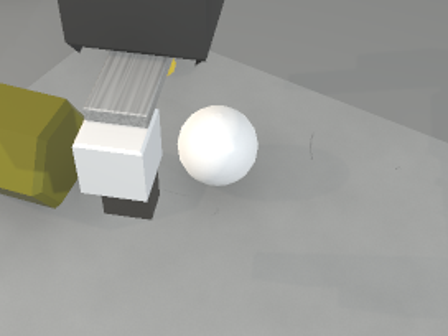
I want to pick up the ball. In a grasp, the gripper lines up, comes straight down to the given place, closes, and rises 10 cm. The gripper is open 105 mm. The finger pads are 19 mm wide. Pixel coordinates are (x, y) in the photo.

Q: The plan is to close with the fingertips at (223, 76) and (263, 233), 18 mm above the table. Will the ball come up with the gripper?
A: Yes
